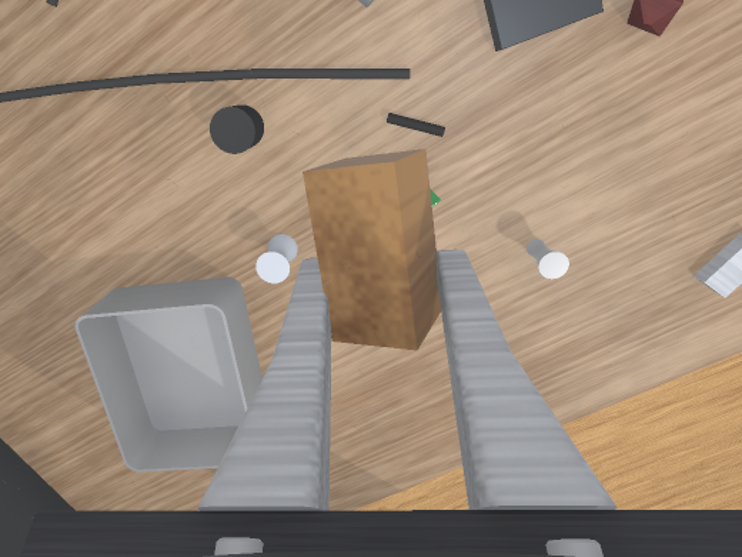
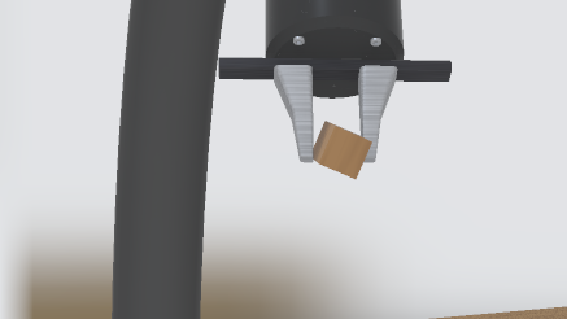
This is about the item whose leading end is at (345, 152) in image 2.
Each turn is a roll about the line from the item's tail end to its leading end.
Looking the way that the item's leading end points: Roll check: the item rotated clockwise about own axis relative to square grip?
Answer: no

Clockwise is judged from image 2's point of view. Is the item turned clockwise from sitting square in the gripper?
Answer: yes

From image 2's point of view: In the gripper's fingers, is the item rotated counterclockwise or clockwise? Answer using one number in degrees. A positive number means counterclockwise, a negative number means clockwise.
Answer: -23

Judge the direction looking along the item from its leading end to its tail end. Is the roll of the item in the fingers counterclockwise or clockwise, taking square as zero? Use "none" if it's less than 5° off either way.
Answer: clockwise
